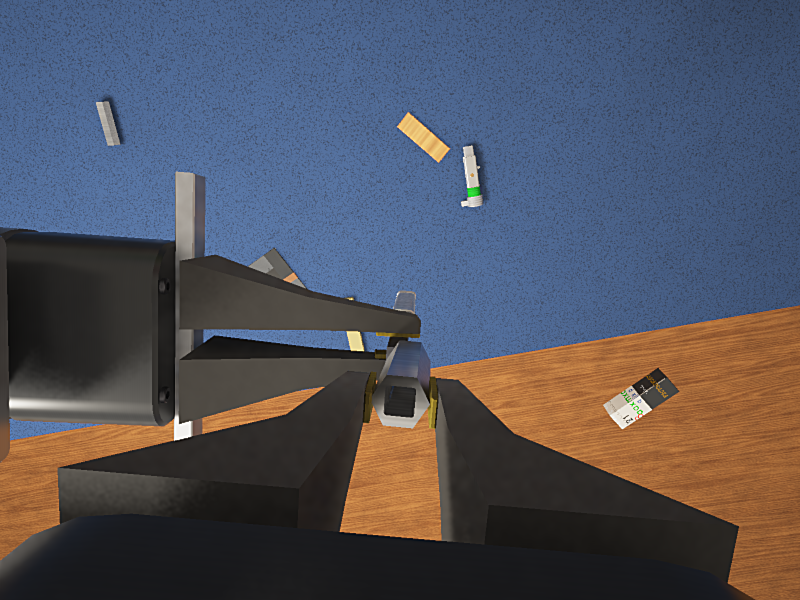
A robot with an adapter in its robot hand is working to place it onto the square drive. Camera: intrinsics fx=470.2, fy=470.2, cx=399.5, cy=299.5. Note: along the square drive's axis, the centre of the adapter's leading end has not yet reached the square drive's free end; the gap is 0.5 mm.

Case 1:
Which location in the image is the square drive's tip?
[396, 357]
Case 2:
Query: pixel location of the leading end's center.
[409, 359]
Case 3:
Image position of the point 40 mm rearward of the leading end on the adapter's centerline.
[400, 399]
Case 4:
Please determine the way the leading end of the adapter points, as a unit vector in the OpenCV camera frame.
[0.07, -0.10, 0.99]
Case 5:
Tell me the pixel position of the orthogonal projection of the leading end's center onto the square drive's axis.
[396, 357]
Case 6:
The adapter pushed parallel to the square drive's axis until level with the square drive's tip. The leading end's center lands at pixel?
[409, 358]
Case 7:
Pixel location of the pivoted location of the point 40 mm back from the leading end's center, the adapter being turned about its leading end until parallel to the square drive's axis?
[405, 407]
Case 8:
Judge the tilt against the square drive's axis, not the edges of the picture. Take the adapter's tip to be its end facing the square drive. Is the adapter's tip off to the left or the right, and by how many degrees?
The right, 2°
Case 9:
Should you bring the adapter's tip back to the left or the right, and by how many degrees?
The left, 2°
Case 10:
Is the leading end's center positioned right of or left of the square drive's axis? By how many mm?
right, 4.0 mm
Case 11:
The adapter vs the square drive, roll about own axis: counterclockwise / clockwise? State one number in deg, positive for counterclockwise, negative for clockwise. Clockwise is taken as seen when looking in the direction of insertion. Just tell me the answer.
0
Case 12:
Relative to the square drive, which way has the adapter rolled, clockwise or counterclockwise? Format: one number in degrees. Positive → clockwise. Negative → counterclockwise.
0
